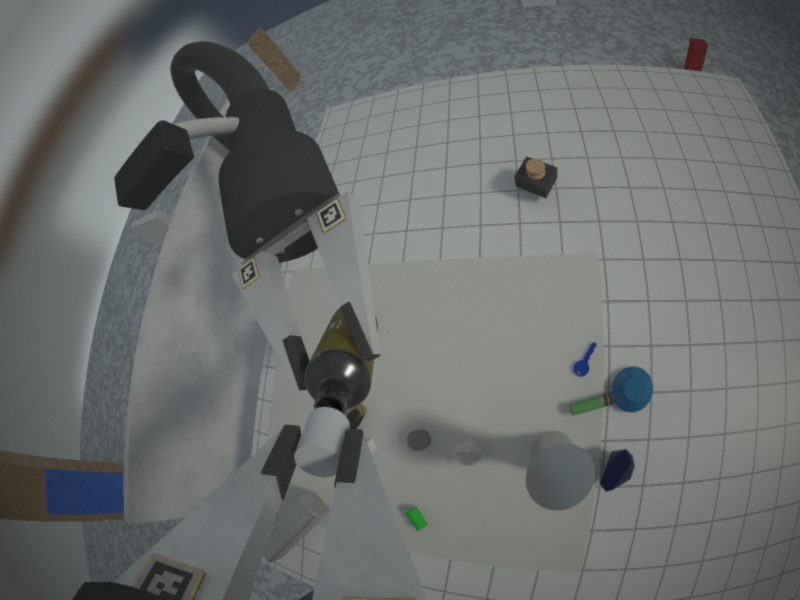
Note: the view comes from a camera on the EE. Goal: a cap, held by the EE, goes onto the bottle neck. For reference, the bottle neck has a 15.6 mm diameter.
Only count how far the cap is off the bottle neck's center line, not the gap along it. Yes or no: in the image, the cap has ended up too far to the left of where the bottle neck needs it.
No
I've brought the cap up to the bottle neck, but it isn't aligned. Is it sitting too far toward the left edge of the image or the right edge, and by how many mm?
The right edge, 2 mm
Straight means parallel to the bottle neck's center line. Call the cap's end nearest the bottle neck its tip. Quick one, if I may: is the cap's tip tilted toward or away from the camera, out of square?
Toward
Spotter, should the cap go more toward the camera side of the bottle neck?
No
